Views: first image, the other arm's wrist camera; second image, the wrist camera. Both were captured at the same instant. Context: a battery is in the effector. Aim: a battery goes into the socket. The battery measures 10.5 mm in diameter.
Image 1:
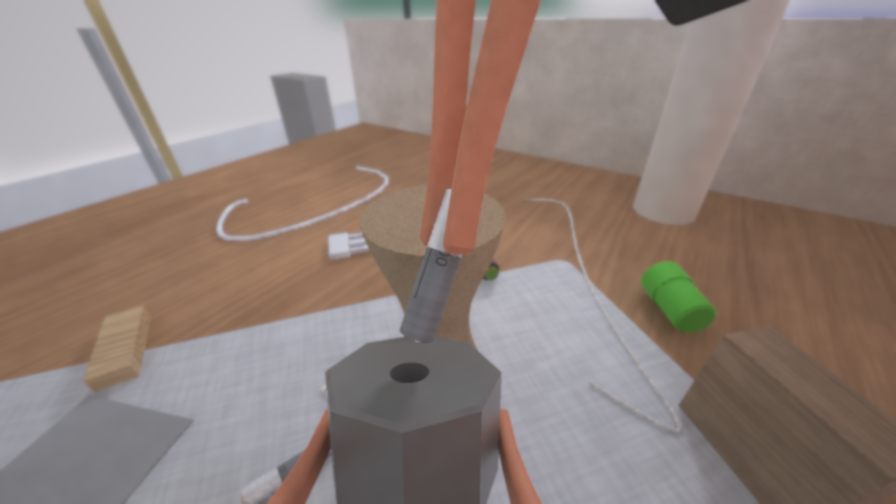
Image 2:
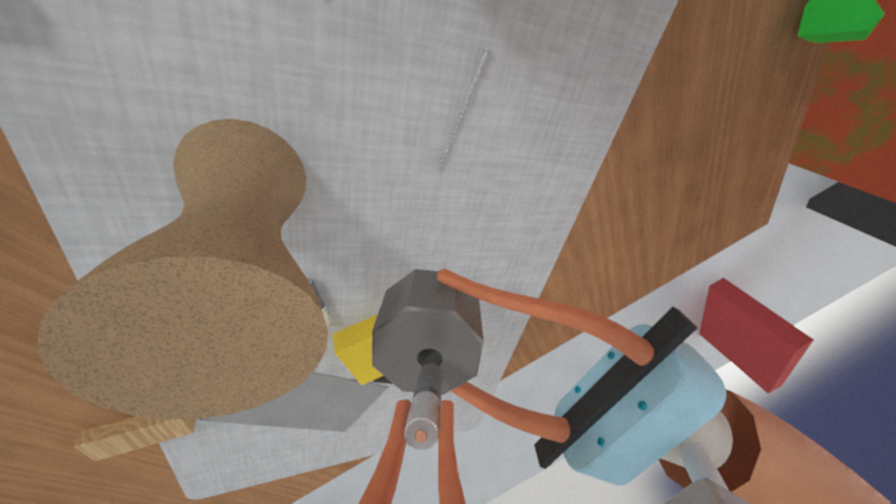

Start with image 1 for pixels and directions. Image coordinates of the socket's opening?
(409, 372)
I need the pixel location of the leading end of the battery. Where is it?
(415, 336)
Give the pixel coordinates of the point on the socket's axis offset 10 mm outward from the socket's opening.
(408, 341)
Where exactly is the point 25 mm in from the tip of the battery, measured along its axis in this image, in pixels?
(442, 256)
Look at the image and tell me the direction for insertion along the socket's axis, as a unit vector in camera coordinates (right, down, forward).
[0.00, 0.98, 0.20]
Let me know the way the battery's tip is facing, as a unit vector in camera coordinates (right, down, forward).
[-0.32, 0.95, 0.01]
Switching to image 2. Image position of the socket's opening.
(429, 358)
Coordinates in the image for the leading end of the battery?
(430, 374)
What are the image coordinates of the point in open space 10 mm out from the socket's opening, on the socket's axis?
(428, 374)
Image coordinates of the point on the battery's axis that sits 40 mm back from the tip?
(422, 427)
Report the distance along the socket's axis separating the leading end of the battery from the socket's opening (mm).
12 mm
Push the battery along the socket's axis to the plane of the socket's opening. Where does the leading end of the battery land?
(432, 355)
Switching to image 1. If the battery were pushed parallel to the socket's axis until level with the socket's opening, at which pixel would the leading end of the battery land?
(416, 372)
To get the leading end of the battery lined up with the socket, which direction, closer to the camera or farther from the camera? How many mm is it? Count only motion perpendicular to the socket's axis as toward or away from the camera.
farther, 1 mm
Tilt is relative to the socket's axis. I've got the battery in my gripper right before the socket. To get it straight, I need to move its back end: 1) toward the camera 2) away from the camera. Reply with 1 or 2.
1
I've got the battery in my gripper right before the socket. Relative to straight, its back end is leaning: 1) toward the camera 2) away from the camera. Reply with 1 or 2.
2
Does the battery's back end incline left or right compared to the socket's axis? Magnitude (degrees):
right, 19.6 deg
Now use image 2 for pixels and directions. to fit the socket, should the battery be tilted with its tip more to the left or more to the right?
left
